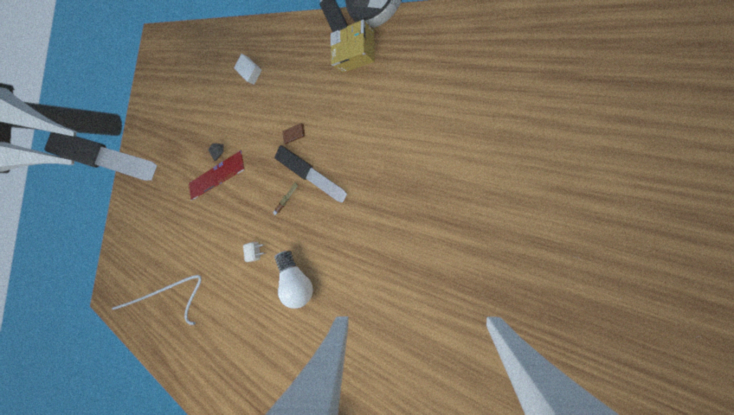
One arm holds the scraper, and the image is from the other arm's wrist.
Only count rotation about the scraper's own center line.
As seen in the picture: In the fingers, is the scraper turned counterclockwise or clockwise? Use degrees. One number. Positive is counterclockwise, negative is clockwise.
-14
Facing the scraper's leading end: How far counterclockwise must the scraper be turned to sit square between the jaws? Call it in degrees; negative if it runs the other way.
14
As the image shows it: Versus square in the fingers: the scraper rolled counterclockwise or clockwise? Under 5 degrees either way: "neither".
clockwise
